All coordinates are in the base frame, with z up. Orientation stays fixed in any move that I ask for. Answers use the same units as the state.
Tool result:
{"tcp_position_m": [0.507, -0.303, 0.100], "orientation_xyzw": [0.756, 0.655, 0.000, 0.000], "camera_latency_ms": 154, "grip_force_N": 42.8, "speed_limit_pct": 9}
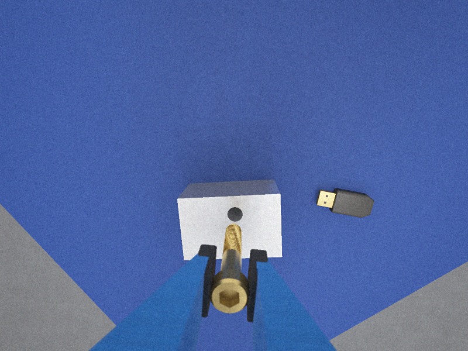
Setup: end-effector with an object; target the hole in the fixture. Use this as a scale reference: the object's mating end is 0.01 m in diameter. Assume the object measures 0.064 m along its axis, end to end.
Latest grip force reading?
42.8 N

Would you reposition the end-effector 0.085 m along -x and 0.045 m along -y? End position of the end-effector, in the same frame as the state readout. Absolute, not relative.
[0.422, -0.348, 0.100]
